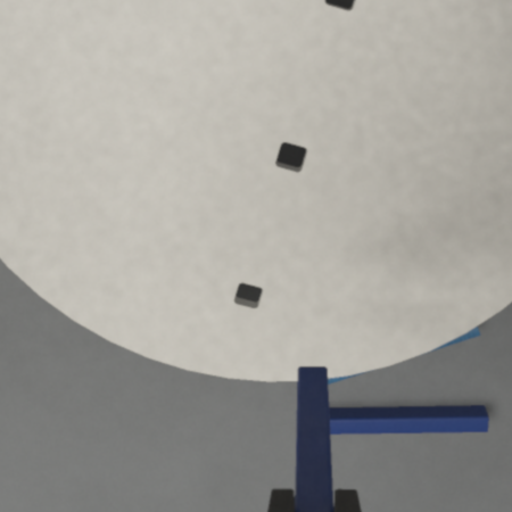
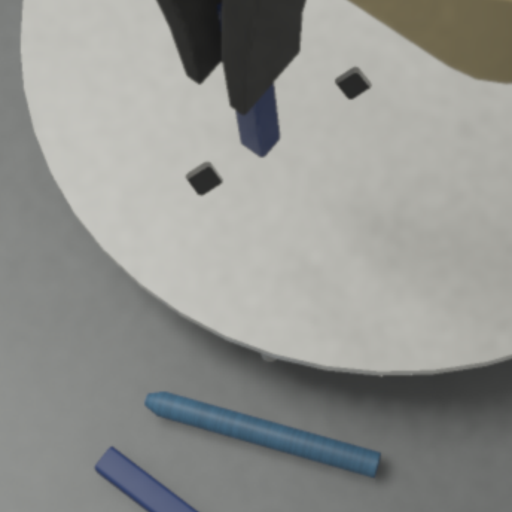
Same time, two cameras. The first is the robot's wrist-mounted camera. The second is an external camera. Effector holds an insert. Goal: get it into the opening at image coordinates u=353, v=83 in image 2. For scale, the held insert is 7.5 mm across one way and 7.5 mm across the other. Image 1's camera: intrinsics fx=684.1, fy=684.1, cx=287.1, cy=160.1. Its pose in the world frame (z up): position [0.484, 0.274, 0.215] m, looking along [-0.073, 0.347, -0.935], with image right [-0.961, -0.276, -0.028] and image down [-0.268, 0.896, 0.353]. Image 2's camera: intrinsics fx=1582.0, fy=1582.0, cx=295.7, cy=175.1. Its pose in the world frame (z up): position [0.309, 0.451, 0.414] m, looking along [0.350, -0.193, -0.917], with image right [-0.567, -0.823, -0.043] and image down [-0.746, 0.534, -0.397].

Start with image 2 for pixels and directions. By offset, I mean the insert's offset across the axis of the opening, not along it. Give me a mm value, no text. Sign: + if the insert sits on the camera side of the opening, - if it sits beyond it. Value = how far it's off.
35.4

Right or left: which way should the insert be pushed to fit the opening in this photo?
It should be pushed to the right.

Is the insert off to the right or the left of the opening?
It's off to the left.

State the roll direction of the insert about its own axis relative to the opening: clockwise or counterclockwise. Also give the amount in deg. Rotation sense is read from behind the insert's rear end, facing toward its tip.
17° counterclockwise
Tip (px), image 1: (312,377)
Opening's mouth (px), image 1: (291,157)
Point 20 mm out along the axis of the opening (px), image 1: (289,183)
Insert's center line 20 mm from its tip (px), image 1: (313,435)
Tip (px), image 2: (260,139)
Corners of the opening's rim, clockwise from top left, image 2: (332,80), (356,64), (373,86), (349,101)
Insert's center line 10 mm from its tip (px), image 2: (257,121)
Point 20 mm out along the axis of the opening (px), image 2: (352,48)
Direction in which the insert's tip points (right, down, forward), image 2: [0.04, 0.40, 0.92]
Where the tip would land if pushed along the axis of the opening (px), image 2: (271,210)
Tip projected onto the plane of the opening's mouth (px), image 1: (311,285)

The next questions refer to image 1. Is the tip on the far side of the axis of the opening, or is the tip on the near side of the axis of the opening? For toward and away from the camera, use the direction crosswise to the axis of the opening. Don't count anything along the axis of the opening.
Far side
